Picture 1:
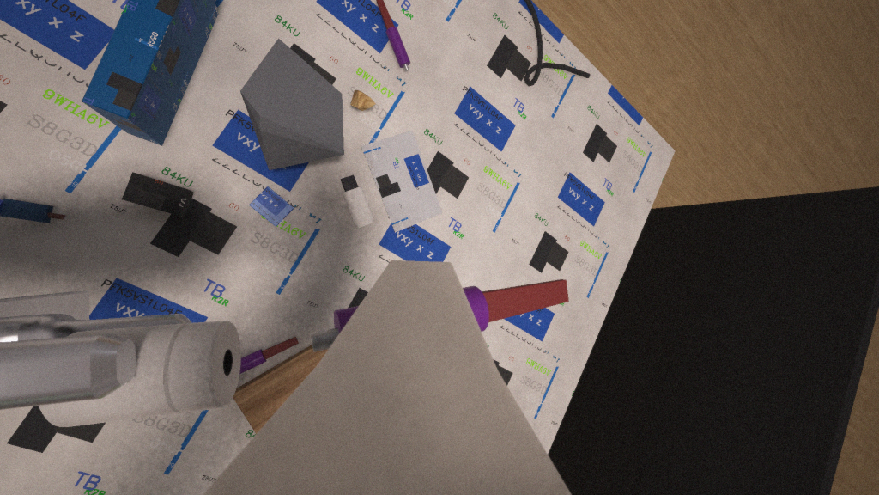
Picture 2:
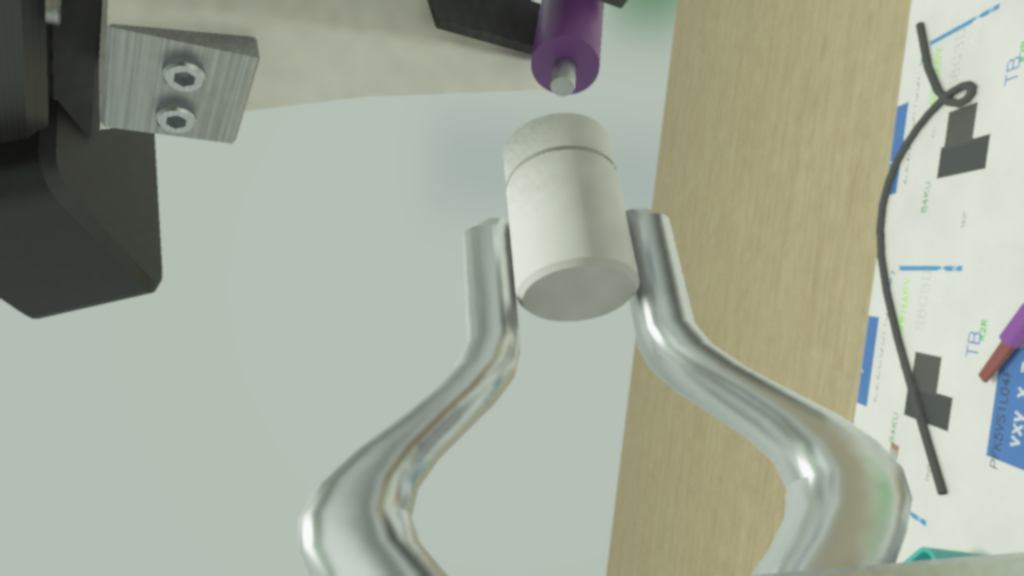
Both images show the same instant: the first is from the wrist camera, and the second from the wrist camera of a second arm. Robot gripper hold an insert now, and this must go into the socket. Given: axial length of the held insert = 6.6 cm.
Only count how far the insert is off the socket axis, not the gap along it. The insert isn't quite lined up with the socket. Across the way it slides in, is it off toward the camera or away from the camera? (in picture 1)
away
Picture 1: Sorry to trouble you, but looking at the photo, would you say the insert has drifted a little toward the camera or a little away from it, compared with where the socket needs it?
away
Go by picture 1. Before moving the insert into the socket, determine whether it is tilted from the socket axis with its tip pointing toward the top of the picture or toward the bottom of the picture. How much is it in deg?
Down, 7°
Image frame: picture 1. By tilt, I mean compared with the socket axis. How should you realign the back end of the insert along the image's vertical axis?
Tilt it down
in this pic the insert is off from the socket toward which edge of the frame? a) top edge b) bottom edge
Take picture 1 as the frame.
a
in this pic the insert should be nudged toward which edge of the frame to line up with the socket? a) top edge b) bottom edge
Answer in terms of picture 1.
b
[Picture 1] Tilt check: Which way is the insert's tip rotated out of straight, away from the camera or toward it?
The tip is rotated 10° toward the camera.
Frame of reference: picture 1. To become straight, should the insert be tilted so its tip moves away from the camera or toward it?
It should be tilted so its tip moves away from the camera.
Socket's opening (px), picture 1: (228, 362)
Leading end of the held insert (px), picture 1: (312, 342)
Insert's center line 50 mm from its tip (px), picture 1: (516, 300)
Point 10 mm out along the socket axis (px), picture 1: (285, 356)
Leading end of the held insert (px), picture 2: (562, 87)
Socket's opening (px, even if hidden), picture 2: (556, 150)
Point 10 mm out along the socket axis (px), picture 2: (549, 100)
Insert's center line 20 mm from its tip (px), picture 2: (571, 14)
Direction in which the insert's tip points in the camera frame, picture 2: [-0.12, 0.81, -0.57]
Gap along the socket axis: 14.5 mm
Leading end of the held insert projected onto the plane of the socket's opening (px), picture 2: (574, 157)
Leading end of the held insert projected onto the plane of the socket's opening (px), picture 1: (232, 350)
